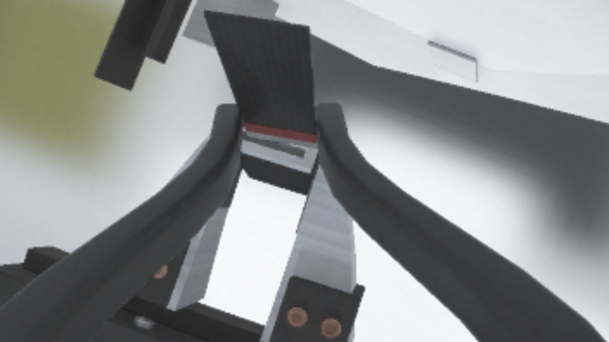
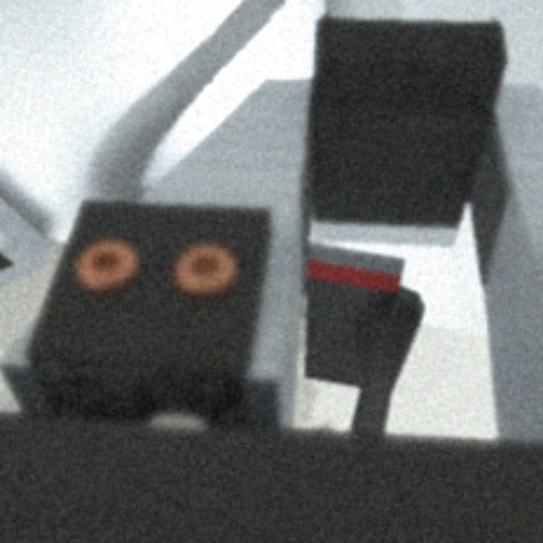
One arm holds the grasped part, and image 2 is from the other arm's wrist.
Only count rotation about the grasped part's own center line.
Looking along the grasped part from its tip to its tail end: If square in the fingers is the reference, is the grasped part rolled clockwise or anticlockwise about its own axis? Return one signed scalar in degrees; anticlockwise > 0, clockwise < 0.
12
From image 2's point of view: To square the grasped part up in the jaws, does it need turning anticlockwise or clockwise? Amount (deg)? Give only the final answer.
clockwise, 12°
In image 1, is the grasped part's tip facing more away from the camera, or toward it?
away
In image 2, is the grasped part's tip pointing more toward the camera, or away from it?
toward
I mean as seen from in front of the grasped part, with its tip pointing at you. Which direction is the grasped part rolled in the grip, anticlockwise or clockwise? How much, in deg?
anticlockwise, 12°
